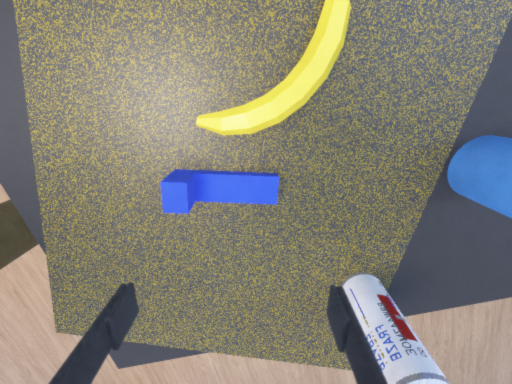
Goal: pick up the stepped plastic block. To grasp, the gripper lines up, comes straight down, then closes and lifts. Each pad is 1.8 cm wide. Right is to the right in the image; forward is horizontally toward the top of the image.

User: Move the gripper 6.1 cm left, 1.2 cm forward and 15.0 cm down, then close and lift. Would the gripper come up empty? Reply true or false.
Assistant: false
